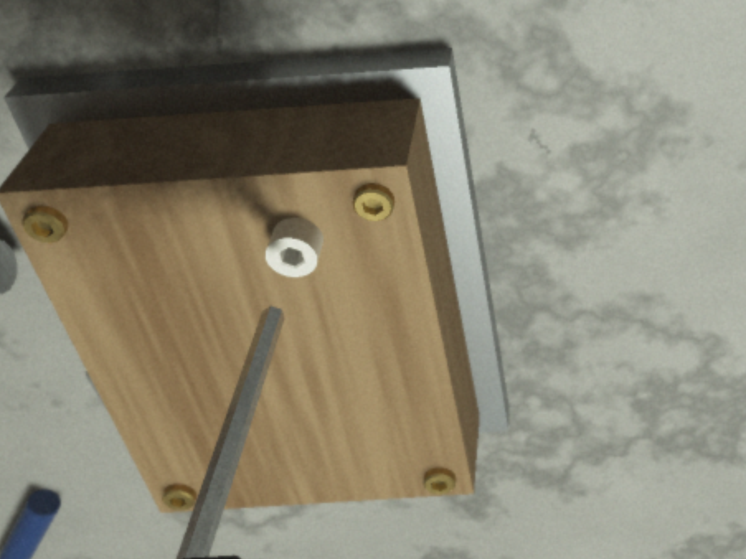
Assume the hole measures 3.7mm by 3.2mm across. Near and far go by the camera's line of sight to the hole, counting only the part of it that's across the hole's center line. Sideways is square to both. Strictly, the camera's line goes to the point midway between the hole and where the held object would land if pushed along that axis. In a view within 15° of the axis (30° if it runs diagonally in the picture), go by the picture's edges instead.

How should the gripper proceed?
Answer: It's lined up and straight, so slide it straight in.
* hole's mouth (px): (291, 257)
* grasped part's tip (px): (274, 313)
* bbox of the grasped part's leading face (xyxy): [263, 305, 284, 320]
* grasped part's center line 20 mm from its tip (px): (233, 434)
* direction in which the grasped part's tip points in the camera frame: [-0.02, -0.57, 0.82]
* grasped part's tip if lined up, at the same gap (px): (272, 313)
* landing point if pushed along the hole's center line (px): (292, 257)
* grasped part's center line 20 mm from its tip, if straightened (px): (233, 434)
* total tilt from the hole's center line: 0°
